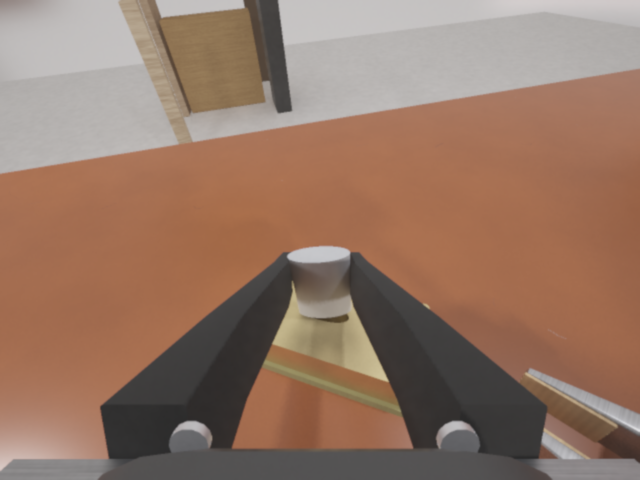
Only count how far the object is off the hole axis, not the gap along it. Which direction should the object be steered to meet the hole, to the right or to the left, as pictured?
It should be steered to the left.
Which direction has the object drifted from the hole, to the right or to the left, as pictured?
It has drifted to the right.
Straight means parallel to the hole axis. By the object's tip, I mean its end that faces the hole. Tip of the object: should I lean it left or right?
Left.
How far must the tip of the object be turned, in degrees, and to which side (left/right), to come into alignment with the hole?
2.6 degrees, left
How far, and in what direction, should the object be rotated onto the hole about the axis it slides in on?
19.8 degrees clockwise
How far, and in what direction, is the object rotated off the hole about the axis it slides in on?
19.8 degrees counterclockwise
